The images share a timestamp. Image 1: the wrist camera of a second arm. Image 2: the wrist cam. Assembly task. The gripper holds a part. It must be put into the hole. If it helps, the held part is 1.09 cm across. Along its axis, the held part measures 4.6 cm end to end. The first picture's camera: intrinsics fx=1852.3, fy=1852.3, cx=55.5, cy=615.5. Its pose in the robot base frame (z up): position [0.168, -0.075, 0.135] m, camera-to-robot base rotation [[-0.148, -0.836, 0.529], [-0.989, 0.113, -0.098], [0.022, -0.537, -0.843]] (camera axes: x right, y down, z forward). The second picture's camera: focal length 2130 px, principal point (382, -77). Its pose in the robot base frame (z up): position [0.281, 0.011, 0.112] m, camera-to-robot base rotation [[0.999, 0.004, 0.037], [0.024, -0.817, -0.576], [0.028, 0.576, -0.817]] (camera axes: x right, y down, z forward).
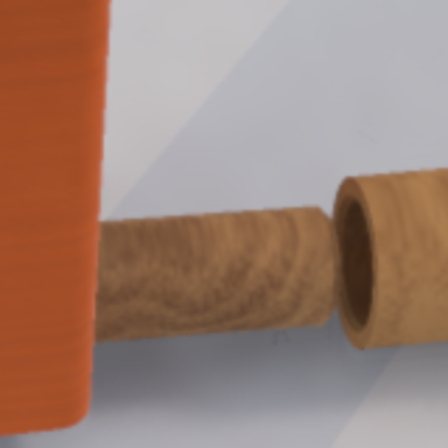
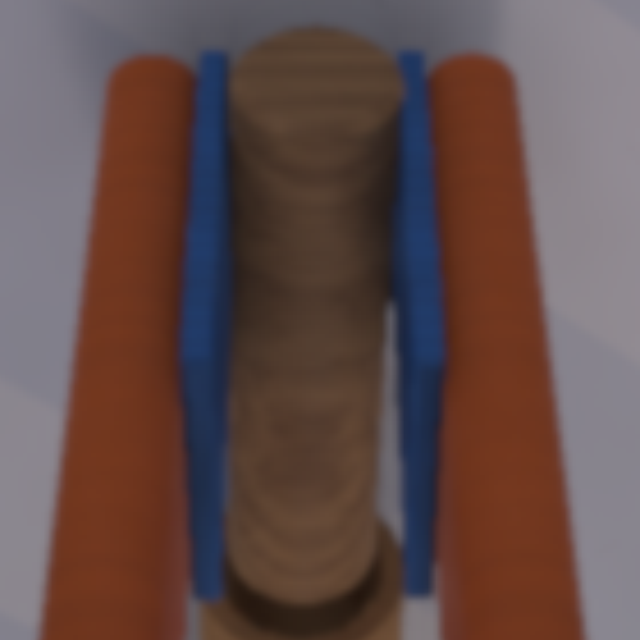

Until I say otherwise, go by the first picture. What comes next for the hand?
It's lined up and straight, so slide it straight in.
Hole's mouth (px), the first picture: (353, 263)
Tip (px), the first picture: (327, 265)
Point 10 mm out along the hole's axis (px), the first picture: (247, 274)
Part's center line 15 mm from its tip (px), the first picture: (166, 277)
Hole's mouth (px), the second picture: (301, 568)
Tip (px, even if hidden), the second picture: (301, 548)
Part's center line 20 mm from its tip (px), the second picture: (307, 364)
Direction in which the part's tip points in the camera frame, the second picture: [-0.04, 0.81, 0.58]
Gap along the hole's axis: 3 mm
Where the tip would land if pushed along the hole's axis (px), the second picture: (301, 570)
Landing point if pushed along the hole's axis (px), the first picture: (353, 262)
